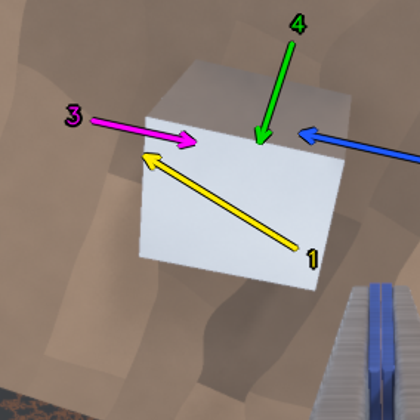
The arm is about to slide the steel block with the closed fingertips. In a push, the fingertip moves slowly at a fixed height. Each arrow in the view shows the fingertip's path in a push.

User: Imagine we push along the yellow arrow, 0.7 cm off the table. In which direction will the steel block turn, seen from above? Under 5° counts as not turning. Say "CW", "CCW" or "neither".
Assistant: CW

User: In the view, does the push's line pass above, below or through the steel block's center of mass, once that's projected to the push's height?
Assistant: Below it

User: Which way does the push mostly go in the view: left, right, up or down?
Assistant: left
